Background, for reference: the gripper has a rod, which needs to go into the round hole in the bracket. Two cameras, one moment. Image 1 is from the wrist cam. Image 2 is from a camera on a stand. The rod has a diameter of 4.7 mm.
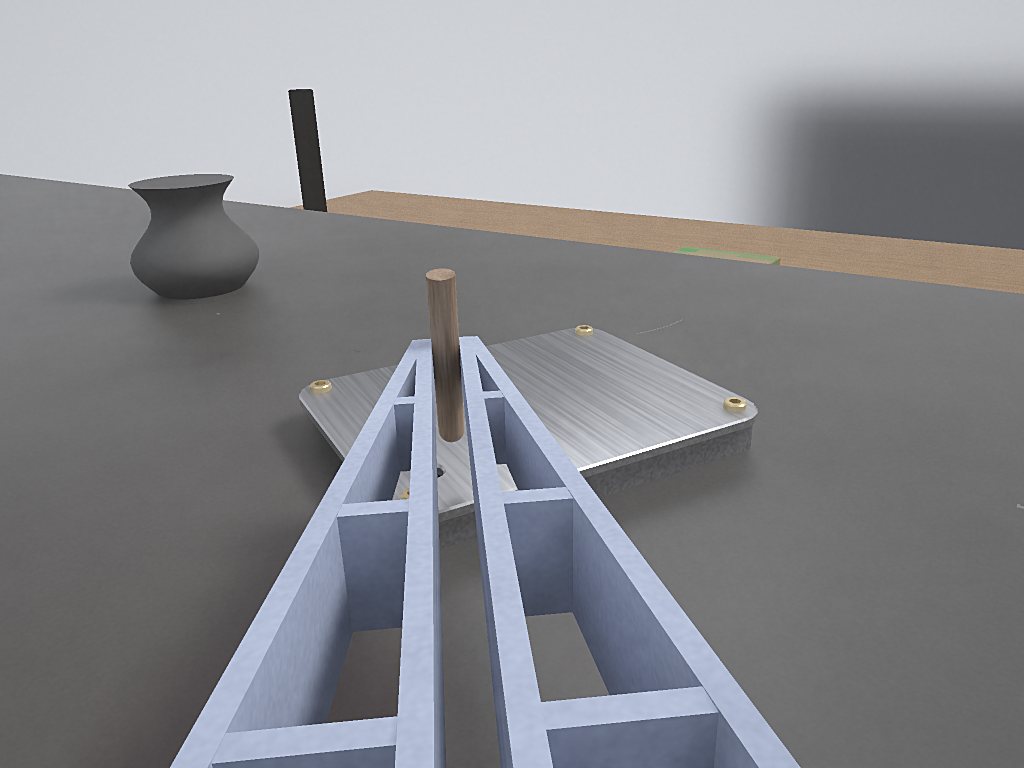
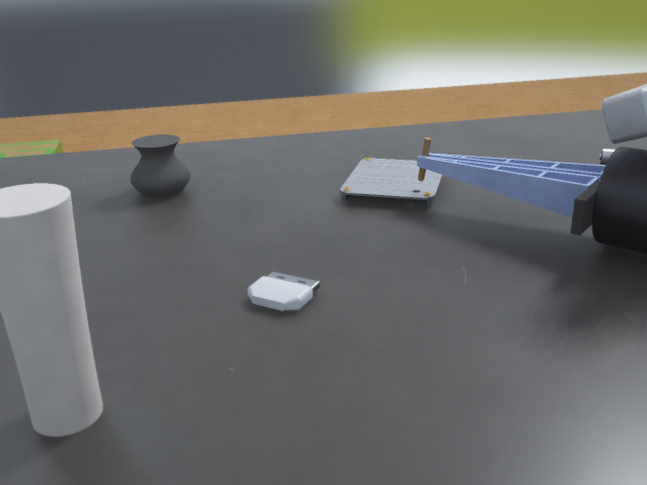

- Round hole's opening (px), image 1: [429, 471]
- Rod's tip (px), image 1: [452, 439]
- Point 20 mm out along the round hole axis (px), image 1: [420, 369]
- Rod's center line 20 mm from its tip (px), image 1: [445, 341]
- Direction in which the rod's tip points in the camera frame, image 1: [0.02, 0.85, 0.52]
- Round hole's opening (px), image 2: [416, 191]
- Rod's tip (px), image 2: [420, 181]
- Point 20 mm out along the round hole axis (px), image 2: [417, 163]
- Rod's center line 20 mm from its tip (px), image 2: [425, 154]
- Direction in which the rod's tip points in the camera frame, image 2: [-0.09, 0.86, 0.50]
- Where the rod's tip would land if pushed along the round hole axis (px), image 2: [420, 189]
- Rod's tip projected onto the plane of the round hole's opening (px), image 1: [454, 470]

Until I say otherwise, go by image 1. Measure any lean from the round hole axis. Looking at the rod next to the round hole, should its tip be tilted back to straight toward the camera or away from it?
Its tip should be tilted back toward the camera.

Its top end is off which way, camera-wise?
Toward the camera.

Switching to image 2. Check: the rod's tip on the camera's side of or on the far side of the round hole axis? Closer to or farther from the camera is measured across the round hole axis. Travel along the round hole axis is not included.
Far side

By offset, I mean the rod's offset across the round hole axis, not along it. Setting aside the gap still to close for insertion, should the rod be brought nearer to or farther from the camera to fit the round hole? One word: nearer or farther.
nearer

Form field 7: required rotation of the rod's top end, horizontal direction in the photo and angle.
Left, 8°
